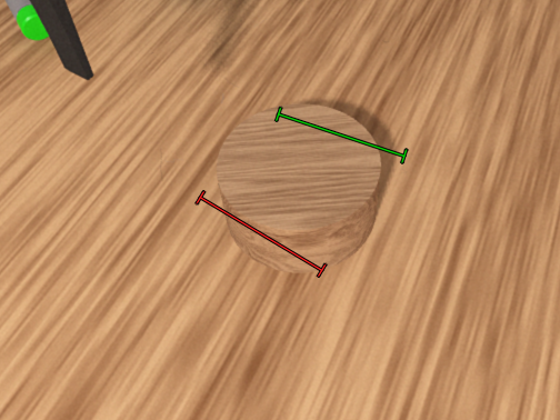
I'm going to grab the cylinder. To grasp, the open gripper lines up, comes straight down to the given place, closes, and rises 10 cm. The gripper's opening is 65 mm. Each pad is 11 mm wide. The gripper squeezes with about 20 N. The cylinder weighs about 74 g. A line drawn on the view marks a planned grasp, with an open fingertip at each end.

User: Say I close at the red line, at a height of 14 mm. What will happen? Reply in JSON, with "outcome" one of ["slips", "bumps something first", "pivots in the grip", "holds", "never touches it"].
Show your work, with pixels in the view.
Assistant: Open fingertips: [200, 197] and [321, 270]
Way in: clear.
The fingers overlap it by 19 mm from their tips.
They meet a corner or a slope.
That's too steep for friction to hold.
Answer: {"outcome": "slips"}
